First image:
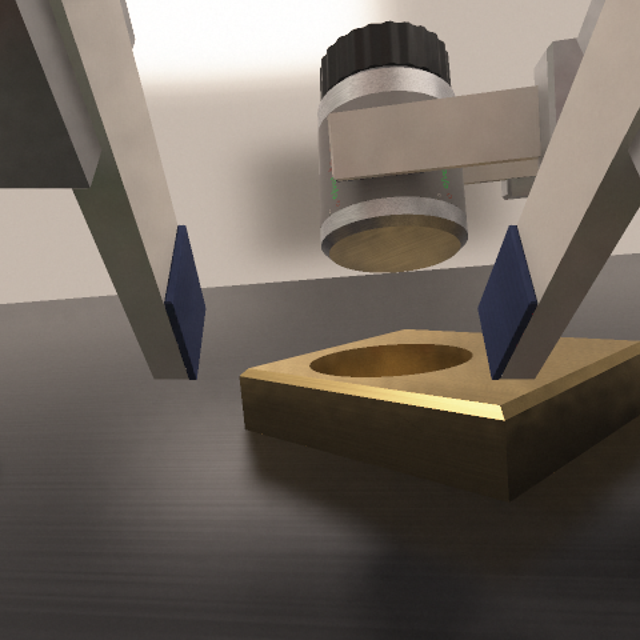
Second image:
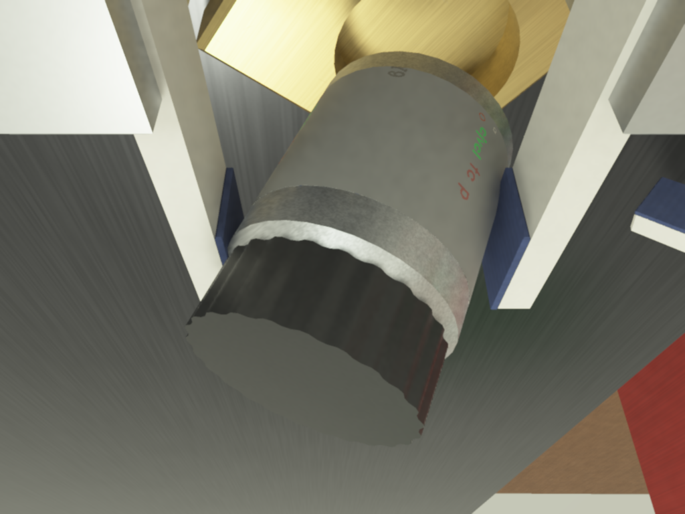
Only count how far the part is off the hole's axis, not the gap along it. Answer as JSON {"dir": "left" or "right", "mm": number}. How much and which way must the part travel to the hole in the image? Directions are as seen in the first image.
{"dir": "left", "mm": 3.1}

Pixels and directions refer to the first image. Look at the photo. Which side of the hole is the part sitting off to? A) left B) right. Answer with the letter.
B

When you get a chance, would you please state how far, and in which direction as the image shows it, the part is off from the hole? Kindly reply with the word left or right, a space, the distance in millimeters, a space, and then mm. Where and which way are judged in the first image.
right 3.1 mm

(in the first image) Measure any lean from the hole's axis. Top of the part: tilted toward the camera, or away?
Away

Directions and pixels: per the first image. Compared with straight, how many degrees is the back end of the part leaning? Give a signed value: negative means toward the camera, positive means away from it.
+21.6°

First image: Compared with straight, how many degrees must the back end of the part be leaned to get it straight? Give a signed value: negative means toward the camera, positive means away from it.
-21.6°

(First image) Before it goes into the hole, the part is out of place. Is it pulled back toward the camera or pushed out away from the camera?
Pushed out

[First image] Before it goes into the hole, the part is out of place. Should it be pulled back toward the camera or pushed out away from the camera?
Pulled back

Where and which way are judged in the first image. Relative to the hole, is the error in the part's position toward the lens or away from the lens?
Away from the lens
